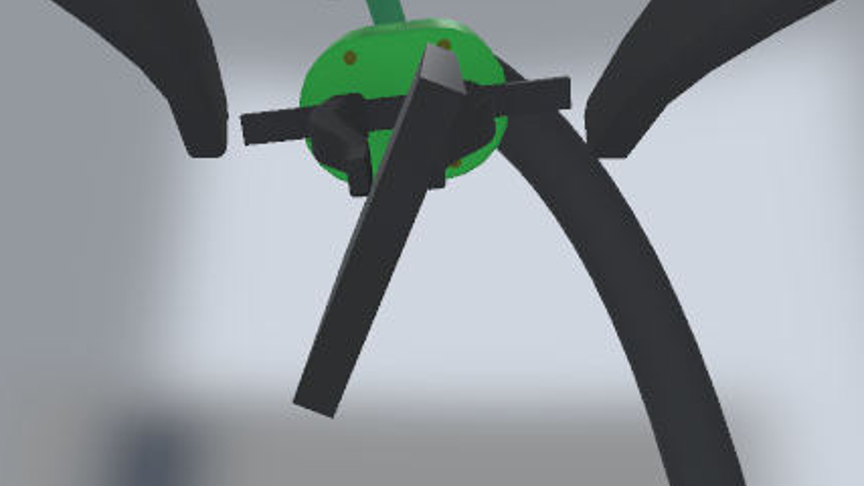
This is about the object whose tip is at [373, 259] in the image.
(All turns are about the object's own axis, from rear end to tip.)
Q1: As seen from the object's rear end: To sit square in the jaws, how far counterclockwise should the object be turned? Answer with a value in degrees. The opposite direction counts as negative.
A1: -28
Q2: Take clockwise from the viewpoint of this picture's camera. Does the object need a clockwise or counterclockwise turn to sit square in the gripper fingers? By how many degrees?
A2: Counterclockwise, 28°
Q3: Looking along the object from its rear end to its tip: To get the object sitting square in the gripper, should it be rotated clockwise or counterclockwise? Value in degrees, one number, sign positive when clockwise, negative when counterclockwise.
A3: 28
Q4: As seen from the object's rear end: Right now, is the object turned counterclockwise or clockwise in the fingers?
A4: Counterclockwise
